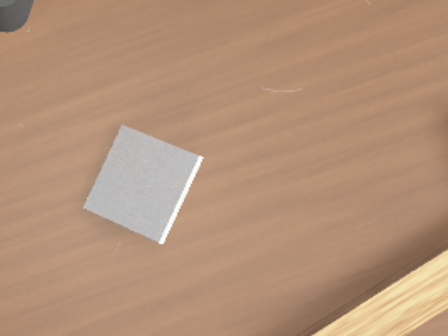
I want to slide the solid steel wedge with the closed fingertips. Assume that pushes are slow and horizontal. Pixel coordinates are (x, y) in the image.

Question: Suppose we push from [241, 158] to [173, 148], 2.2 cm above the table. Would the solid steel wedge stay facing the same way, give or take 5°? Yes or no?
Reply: No
